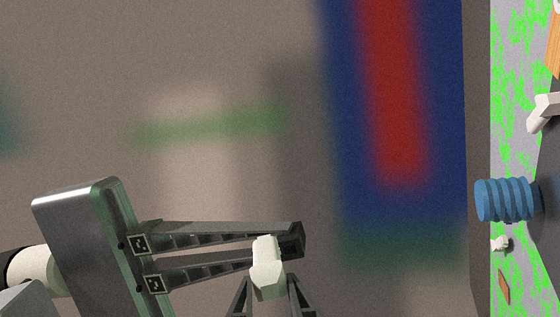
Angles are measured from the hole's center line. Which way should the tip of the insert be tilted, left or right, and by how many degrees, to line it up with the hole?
Right, 10 degrees
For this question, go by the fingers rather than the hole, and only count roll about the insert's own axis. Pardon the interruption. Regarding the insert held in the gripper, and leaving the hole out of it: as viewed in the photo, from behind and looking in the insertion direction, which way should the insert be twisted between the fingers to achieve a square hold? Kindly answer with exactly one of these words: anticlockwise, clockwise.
clockwise
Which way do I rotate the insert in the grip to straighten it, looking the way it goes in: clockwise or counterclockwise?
clockwise
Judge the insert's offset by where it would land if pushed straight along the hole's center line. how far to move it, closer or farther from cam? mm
farther, 7.1 mm
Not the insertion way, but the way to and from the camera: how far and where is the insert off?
7.1 mm too close to the camera
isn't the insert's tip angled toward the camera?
no
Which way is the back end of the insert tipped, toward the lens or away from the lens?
Toward the lens
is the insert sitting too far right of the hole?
no
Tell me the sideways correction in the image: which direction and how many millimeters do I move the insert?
Right, 15.0 mm
